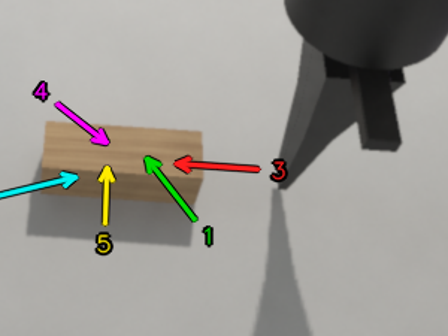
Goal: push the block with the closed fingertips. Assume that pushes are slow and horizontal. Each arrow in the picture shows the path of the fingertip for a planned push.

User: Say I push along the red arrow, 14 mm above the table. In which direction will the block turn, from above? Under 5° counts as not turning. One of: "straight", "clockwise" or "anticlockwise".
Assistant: straight
